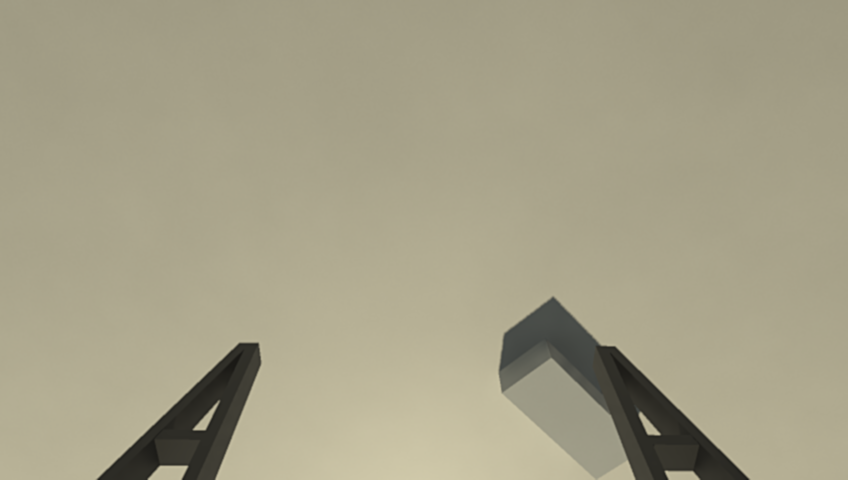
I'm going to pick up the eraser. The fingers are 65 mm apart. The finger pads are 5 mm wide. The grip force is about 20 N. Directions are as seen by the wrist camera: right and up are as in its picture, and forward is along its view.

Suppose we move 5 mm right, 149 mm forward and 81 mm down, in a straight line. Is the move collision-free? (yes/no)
no

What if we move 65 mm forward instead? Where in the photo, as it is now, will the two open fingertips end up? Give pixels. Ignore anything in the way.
(317, 313) and (534, 315)

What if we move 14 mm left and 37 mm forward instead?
(241, 326) and (497, 329)

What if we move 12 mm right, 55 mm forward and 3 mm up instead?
(354, 308) and (584, 310)

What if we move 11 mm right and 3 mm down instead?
(314, 369) and (648, 372)

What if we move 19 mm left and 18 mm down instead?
(160, 444) and (493, 447)

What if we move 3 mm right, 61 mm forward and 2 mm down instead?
(326, 320) and (548, 323)
